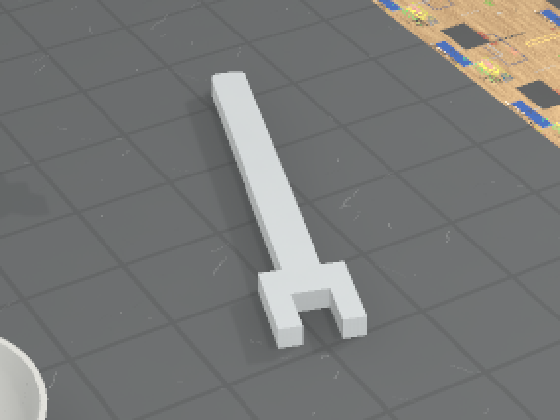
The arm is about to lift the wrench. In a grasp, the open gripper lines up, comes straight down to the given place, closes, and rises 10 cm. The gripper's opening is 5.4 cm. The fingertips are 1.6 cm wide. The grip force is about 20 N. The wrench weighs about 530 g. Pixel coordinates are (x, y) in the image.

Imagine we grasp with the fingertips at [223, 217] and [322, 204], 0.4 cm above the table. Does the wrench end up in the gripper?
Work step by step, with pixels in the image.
Way in: clear.
The fingers overlap it by 0.8 cm from their tips.
Width at the pads: 2.0 cm
Once gripped, the pads press on it head-on.
Weight: about 530 g
Center of mass: [274, 206], 0.2 cm horizontally from the middle of where it's gripped
The pads can hold that.
Answer: Yes.
